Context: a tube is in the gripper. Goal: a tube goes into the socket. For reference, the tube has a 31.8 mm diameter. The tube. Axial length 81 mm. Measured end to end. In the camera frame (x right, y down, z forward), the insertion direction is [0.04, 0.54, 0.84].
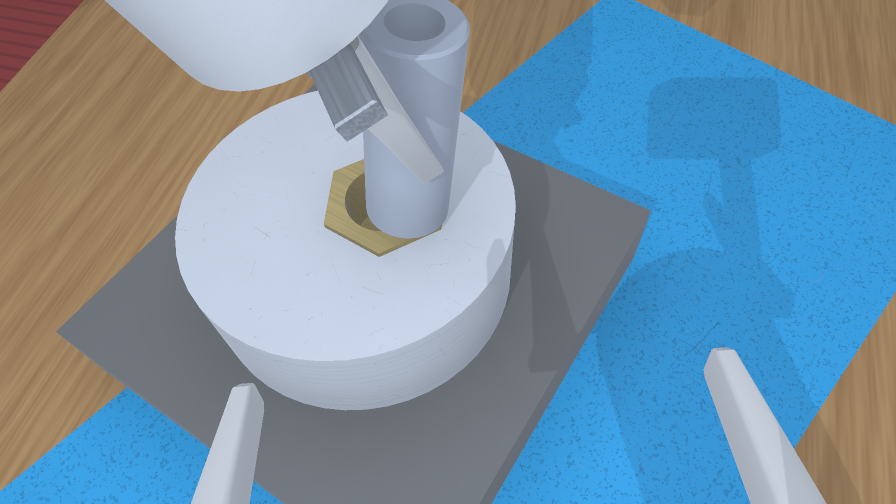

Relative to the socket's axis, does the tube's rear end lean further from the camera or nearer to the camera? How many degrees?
1.8° further
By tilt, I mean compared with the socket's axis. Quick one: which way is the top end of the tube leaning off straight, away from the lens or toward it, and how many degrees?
Away from the lens, 1.8°
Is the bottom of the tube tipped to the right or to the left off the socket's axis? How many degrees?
7.1° left
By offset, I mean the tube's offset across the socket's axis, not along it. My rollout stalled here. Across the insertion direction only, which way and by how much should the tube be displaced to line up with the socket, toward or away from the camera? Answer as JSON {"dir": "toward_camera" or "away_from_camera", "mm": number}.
{"dir": "away_from_camera", "mm": 7.7}
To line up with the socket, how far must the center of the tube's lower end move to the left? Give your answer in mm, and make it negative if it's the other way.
7.9
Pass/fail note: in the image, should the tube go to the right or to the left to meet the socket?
To the left
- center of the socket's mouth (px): (385, 197)
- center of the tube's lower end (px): (407, 205)
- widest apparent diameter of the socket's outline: 82 px
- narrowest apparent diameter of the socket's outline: 64 px
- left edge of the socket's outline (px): (344, 204)
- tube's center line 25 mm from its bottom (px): (409, 160)
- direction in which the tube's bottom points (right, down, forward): [-0.08, 0.58, 0.81]
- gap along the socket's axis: 2.6 mm
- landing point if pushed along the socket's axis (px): (408, 209)
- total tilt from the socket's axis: 7.4°
